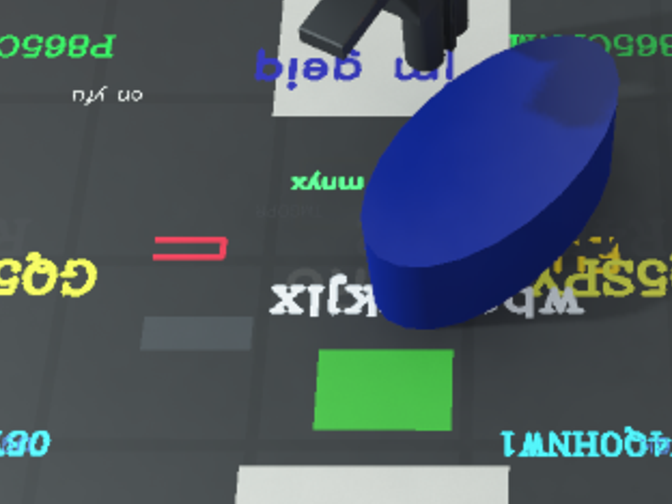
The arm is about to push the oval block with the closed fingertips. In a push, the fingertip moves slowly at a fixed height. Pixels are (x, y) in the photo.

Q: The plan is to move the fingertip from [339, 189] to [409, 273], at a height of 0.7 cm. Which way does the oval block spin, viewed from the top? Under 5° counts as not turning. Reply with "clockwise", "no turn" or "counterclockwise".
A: counterclockwise
